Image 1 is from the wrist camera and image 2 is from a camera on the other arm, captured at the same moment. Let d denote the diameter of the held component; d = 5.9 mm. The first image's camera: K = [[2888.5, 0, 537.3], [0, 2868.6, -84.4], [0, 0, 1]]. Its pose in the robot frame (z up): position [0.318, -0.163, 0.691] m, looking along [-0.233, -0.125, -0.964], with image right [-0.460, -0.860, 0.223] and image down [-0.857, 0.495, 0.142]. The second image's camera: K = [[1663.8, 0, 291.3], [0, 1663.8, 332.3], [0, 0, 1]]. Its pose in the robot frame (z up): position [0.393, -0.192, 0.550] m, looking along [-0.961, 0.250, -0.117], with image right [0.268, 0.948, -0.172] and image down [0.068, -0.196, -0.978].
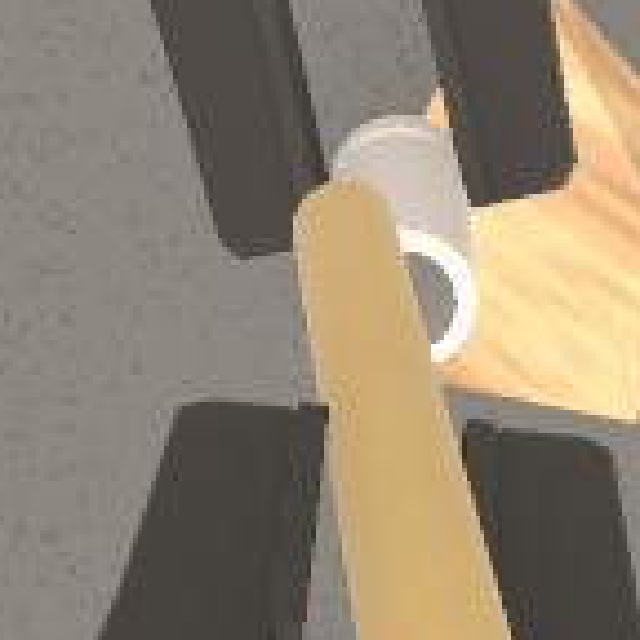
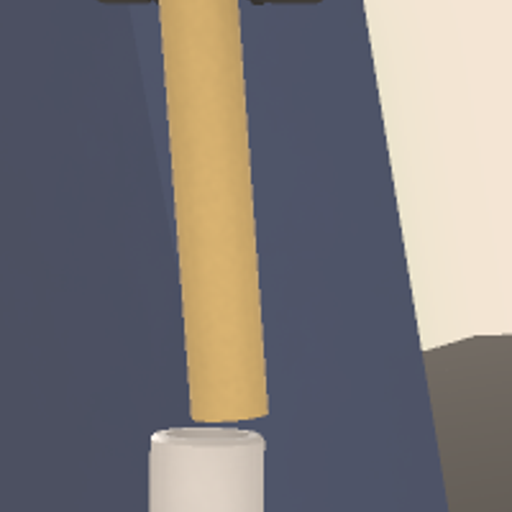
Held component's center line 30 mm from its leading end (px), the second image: (200, 22)
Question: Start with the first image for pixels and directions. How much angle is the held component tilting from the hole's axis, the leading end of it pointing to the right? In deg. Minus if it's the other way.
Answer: -5
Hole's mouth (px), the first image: (399, 303)
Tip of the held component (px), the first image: (343, 228)
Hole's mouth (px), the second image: (207, 434)
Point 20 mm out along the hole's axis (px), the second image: (211, 185)
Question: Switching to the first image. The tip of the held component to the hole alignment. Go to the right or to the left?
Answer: Right
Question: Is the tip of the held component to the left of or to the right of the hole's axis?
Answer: Left
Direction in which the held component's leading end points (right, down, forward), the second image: [0.07, 0.99, 0.10]
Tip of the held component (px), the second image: (229, 415)
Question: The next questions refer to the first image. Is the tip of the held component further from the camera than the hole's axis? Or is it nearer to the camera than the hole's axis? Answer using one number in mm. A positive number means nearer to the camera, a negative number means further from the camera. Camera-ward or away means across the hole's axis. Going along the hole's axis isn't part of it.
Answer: 5.5
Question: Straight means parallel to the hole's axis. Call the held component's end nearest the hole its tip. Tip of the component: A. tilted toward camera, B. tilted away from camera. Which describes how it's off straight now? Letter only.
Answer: B
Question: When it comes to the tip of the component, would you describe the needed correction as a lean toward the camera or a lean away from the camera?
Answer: Toward
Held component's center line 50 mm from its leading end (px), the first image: (420, 579)
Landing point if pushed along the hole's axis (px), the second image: (229, 444)
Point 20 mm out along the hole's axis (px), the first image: (400, 442)
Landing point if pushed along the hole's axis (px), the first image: (344, 215)
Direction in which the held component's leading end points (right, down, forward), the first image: [-0.13, -0.19, 0.97]
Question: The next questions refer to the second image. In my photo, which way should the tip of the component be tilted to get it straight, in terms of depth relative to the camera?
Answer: Toward the camera
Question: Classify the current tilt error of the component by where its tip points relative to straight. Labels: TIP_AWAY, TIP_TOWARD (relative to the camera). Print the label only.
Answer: TIP_AWAY
